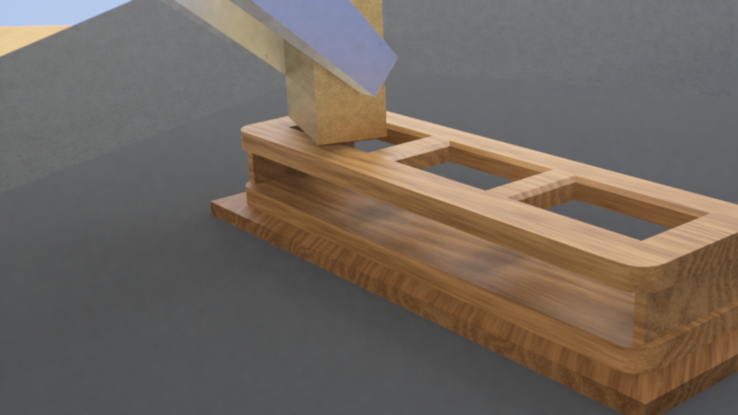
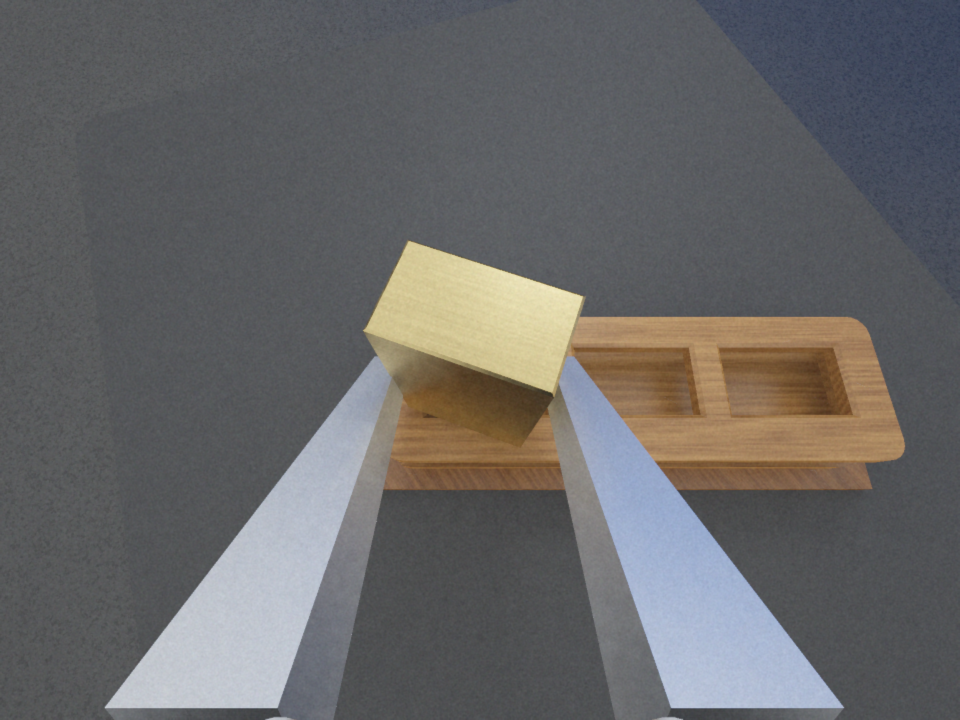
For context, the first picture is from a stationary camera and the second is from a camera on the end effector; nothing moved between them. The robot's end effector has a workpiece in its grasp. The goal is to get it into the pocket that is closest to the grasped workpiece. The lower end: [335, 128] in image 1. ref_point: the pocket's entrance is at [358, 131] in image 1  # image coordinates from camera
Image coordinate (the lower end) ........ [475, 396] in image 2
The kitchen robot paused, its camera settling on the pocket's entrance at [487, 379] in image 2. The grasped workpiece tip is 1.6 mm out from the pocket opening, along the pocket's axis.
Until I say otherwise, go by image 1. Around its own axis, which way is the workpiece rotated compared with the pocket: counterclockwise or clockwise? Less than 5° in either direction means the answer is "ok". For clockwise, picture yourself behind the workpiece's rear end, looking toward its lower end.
Clockwise
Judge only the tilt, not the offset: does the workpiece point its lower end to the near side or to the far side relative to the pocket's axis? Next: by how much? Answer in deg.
0°
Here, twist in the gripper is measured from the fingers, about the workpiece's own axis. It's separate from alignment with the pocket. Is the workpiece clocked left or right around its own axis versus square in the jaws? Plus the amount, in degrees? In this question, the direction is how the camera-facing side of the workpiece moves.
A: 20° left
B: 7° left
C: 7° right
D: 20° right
A
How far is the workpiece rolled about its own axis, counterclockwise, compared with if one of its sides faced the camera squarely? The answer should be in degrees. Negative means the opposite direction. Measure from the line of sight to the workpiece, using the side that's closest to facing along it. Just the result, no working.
+15
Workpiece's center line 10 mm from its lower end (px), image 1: [334, 97]
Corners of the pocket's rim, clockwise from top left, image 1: [293, 127], [350, 114], [427, 135], [368, 151]
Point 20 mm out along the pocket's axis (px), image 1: [356, 70]
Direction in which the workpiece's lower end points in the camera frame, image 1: [0.04, 0.94, 0.33]
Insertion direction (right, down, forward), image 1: [0.04, 0.94, 0.33]
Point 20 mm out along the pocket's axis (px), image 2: [489, 359]
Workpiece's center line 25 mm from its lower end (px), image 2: [475, 373]
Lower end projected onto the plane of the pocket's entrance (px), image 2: [475, 397]
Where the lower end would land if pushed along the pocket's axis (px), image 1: [335, 132]
